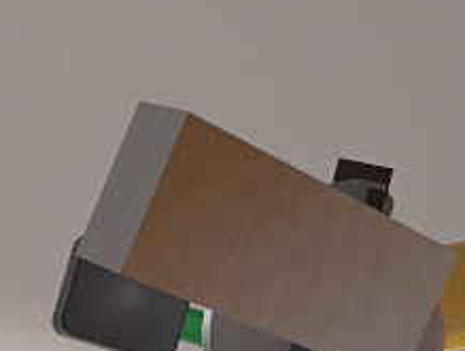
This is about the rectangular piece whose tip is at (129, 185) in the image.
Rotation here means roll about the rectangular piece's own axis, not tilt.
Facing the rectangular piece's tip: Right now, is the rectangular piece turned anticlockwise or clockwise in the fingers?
clockwise
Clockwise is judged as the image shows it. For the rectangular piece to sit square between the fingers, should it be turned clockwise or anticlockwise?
anticlockwise
